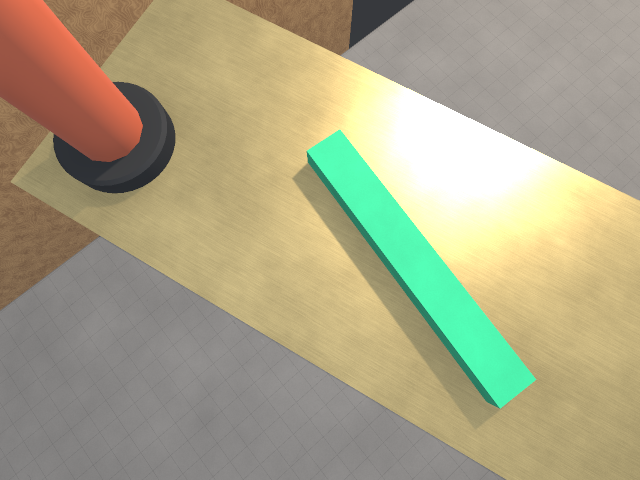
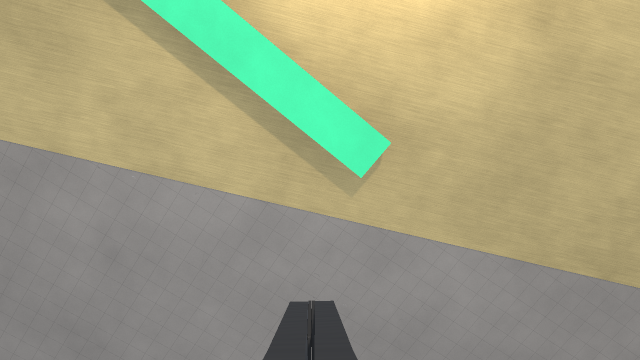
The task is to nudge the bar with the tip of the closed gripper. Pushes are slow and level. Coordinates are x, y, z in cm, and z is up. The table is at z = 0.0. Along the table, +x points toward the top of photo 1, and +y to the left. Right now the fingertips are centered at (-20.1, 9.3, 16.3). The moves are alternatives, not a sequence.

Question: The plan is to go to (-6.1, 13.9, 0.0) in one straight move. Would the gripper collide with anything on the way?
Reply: Yes

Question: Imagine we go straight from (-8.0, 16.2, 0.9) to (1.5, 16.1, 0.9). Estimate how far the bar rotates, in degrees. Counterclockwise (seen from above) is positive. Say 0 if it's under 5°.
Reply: -15

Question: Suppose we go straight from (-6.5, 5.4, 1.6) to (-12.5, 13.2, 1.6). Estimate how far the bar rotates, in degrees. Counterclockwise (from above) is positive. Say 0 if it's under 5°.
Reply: -30

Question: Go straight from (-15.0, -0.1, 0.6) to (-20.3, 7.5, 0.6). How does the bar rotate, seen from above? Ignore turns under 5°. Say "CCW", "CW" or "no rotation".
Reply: CW

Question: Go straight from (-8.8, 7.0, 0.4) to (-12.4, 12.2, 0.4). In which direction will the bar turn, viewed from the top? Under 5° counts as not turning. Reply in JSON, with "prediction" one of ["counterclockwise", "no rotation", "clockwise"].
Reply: {"prediction": "clockwise"}

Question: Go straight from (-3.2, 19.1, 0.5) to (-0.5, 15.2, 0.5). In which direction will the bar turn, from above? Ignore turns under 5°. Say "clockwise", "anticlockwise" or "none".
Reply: clockwise

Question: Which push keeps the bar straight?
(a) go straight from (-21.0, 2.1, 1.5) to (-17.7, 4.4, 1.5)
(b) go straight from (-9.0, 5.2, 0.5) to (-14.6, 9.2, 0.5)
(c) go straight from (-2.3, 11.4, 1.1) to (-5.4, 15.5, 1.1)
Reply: (a)

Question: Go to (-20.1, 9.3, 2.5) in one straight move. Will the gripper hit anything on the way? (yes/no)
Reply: no

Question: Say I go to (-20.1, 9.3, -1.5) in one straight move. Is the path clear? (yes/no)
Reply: no
